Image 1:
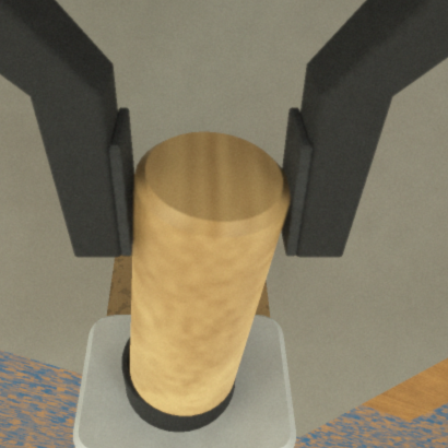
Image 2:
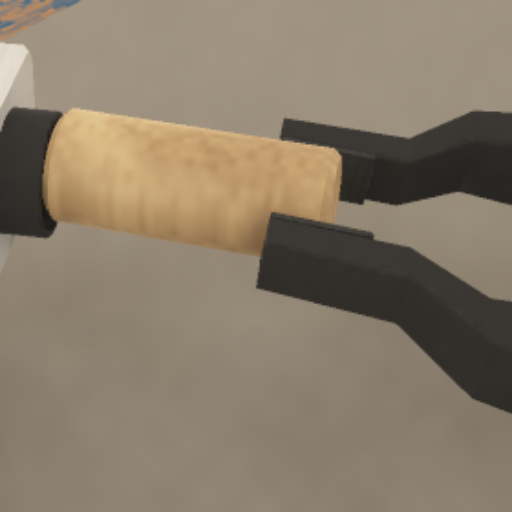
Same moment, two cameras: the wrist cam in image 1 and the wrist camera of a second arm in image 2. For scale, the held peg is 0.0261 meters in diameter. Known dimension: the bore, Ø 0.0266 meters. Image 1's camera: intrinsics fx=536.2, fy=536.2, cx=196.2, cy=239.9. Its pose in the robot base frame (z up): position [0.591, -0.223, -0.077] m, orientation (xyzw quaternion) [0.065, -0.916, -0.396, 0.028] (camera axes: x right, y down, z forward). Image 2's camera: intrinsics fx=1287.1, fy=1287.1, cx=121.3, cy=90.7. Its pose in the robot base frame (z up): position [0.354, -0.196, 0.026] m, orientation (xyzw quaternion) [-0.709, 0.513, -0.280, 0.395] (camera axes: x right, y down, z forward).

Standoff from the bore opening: 1 mm
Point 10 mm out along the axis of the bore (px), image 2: (97, 179)
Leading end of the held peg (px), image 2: (59, 163)
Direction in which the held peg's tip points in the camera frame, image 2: [-0.96, -0.14, 0.24]
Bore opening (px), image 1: (179, 357)
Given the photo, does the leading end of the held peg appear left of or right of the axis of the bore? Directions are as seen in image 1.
Right
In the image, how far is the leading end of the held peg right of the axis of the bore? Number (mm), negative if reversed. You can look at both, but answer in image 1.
1
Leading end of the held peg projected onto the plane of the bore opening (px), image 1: (182, 371)
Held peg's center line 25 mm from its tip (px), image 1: (192, 309)
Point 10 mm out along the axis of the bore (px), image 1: (178, 335)
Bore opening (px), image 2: (55, 174)
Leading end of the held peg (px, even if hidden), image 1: (182, 369)
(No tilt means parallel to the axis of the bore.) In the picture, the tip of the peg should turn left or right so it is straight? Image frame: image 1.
right
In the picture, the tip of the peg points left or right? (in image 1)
left
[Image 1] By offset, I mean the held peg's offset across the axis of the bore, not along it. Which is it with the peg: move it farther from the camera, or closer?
Move it farther from the camera, 4 mm.
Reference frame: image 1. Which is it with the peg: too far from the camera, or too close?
Too close to the camera, 4 mm.
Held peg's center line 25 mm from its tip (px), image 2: (164, 180)
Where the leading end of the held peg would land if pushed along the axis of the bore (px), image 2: (53, 162)
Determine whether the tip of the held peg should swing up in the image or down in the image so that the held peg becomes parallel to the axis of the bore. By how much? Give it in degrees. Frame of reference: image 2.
4 deg down
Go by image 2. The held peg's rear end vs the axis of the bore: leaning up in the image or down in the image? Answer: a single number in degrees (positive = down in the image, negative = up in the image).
4
